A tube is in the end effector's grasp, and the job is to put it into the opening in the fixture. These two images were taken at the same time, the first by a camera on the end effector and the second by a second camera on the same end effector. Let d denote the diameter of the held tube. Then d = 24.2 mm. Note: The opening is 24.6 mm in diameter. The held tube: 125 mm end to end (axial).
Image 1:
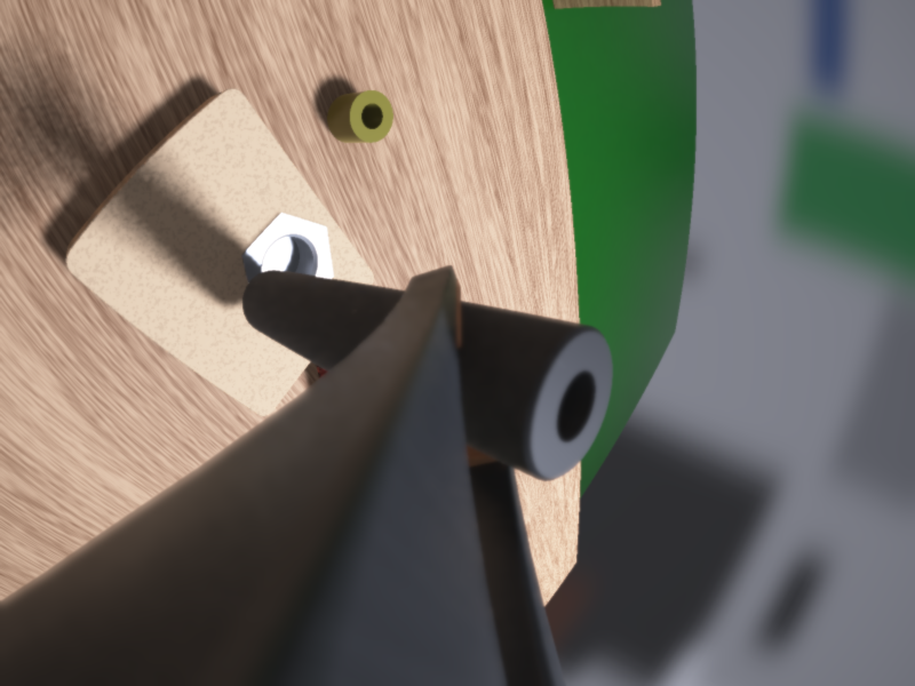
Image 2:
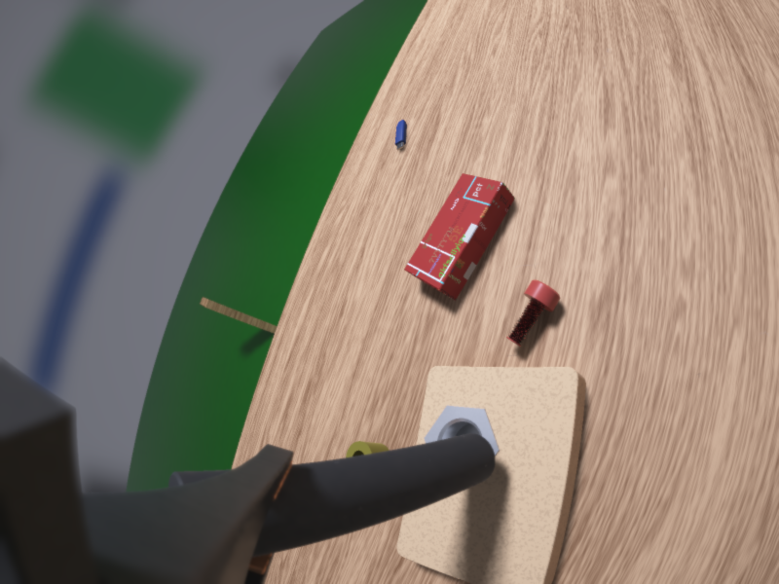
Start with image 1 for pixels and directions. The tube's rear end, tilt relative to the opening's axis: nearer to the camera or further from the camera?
nearer

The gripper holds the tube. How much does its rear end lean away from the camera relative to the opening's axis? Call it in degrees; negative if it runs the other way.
-9.8

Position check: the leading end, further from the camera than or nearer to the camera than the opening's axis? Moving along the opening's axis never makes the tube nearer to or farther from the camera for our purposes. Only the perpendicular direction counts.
nearer

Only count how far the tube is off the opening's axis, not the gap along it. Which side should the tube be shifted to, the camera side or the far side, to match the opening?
The far side, 9.5 mm.

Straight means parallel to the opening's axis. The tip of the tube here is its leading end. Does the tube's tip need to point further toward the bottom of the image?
No

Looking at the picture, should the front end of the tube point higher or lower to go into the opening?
higher
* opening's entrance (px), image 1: [290, 266]
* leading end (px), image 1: [272, 301]
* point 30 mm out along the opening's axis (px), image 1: [328, 282]
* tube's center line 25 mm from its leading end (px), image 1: [297, 310]
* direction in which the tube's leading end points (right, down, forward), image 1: [-0.69, -0.20, 0.70]
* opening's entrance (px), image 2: [459, 444]
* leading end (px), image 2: [472, 458]
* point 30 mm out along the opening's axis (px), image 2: [425, 442]
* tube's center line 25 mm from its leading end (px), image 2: [439, 469]
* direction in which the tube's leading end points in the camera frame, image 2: [0.70, 0.17, 0.69]
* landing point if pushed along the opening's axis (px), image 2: [487, 458]
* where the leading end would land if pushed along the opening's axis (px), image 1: [255, 291]

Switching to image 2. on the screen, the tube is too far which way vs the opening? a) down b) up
a

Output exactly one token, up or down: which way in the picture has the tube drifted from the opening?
down
